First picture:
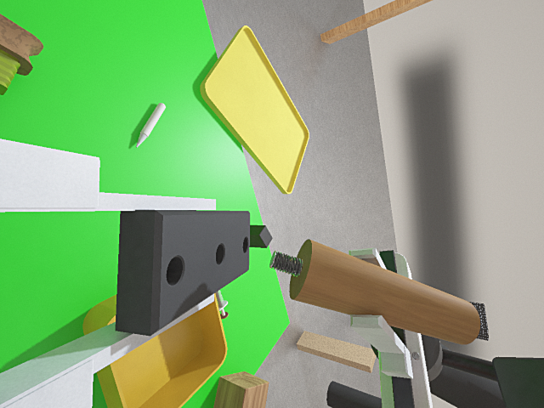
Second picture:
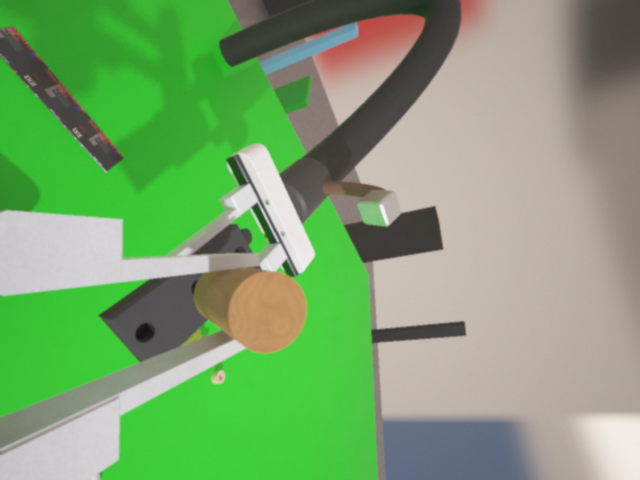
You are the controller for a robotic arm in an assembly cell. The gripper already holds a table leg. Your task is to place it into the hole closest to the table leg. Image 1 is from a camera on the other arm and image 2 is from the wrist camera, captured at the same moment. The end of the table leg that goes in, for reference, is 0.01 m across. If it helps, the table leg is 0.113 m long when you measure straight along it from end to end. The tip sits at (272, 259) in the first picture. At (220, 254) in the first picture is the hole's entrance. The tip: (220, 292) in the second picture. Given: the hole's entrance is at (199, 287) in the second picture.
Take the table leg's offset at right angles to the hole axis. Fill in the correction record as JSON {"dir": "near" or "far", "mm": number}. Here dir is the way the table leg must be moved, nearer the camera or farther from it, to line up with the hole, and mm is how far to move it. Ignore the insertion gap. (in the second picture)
{"dir": "far", "mm": 2}

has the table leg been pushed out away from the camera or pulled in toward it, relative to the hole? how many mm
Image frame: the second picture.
pulled in toward the camera, 2 mm

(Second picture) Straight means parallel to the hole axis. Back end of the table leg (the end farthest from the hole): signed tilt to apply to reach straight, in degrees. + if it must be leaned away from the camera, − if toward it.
26°

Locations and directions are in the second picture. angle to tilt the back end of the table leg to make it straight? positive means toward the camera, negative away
-26°

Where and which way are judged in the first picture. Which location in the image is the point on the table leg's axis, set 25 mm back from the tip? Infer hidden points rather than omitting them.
(315, 273)

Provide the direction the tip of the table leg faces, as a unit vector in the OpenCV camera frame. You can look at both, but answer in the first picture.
[-0.94, -0.33, -0.08]

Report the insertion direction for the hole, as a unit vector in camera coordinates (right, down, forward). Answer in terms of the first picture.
[-0.97, -0.01, 0.24]

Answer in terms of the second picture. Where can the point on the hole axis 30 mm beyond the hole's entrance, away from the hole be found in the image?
(224, 291)

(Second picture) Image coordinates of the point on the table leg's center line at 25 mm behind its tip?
(226, 294)

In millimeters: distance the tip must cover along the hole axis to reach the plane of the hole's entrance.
29 mm

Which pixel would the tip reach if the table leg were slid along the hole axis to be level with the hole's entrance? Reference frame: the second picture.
(196, 288)

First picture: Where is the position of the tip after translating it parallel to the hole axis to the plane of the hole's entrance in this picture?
(221, 255)
